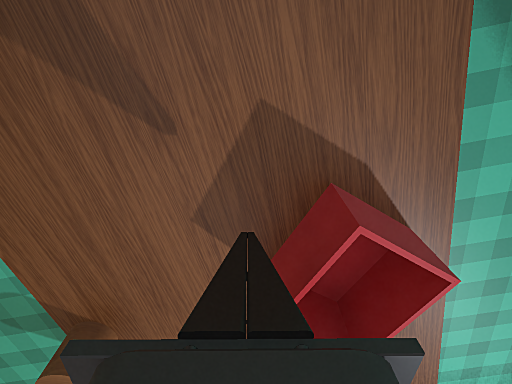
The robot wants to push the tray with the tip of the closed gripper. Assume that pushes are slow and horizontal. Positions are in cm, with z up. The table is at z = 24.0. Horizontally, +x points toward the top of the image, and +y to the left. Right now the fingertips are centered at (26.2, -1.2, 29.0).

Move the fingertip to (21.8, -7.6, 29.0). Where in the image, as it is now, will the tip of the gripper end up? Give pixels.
(344, 289)

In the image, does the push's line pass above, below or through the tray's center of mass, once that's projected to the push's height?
Through it

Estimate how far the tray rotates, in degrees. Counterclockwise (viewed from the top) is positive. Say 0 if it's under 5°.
0

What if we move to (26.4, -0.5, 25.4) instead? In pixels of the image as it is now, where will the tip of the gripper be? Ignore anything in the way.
(238, 204)

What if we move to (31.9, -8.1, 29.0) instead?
(384, 140)
